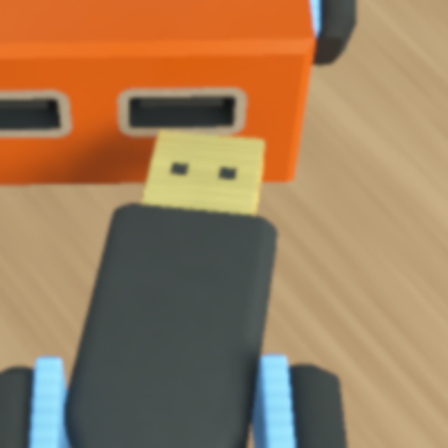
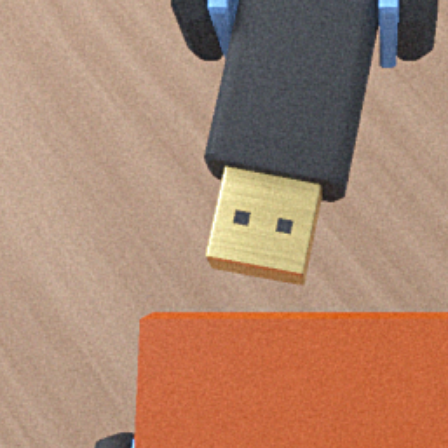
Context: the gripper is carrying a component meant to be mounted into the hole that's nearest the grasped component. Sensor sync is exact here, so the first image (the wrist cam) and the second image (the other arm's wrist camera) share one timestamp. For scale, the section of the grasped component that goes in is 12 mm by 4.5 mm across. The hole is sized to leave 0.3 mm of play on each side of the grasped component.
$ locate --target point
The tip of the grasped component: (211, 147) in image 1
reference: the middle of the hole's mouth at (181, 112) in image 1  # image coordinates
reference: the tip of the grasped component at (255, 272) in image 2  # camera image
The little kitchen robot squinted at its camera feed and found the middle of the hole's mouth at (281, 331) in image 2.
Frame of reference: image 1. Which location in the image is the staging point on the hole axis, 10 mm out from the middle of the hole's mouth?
(183, 176)
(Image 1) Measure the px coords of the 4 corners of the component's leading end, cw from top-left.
(158, 128), (264, 138), (263, 166), (160, 156)
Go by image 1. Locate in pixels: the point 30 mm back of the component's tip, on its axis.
(166, 370)
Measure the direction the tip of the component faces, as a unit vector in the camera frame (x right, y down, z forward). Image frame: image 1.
[0.18, -0.83, 0.52]
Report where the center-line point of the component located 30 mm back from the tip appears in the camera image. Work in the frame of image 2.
(302, 50)
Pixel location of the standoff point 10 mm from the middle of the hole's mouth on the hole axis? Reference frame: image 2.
(283, 253)
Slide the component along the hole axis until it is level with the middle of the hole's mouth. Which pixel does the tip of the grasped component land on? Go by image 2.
(254, 328)
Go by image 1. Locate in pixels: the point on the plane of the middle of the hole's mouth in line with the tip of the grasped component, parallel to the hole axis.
(209, 102)
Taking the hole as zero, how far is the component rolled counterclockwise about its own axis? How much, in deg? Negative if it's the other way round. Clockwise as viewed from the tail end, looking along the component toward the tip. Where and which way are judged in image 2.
3
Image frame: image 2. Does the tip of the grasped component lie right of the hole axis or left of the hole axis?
Left
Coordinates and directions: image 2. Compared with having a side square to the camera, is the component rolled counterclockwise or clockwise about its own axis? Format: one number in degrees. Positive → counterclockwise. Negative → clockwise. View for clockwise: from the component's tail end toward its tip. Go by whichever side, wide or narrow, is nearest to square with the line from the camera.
-10
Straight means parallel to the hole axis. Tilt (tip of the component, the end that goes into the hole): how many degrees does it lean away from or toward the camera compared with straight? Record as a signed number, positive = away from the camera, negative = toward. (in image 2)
2°
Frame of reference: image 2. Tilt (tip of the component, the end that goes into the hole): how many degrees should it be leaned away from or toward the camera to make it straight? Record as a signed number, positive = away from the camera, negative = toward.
-2°
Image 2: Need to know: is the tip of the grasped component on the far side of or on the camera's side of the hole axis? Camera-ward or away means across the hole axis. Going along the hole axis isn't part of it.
Camera's side
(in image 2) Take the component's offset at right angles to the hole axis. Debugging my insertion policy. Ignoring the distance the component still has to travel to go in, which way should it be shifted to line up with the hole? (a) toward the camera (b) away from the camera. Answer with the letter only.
b
